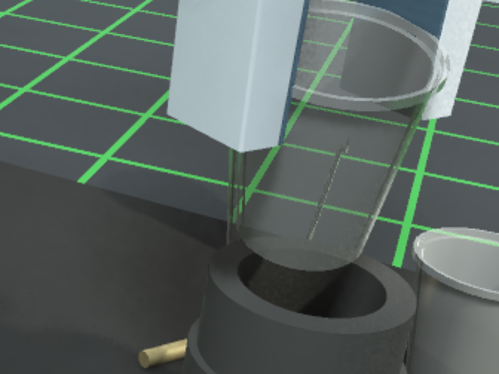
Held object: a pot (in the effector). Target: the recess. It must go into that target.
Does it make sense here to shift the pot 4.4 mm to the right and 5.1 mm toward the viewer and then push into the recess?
Not yet. That move goes the wrong way. Swing the pot's top 13° away from the viewer, pivoting on its leading end. Shift the pot 4.4 mm to the right and 5.1 mm away from the viewer. Then slide it straight in.
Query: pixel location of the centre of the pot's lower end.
[300, 230]
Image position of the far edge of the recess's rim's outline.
[317, 251]
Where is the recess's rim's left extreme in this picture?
[238, 266]
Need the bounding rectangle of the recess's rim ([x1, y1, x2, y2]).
[237, 248, 386, 318]
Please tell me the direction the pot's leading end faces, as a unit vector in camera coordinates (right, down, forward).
[-0.04, 0.80, 0.60]
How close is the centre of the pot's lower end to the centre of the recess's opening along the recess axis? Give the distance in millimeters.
13.4 mm
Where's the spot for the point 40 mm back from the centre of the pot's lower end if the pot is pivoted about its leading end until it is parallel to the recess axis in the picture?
[337, 44]
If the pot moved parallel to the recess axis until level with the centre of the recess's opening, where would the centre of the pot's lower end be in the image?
[288, 287]
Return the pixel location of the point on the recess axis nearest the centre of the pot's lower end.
[323, 225]
